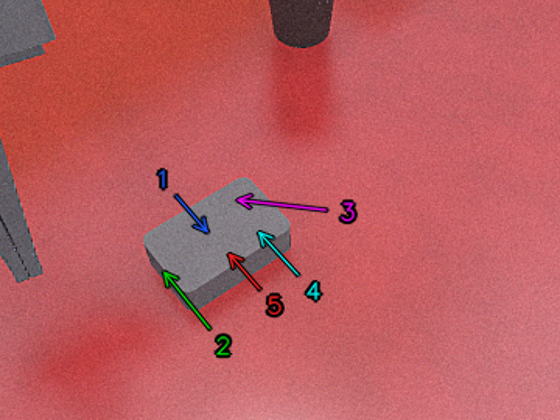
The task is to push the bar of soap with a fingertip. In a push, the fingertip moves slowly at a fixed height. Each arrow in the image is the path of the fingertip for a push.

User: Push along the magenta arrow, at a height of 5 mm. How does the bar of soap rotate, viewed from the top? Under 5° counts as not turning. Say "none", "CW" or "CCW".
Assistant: CCW
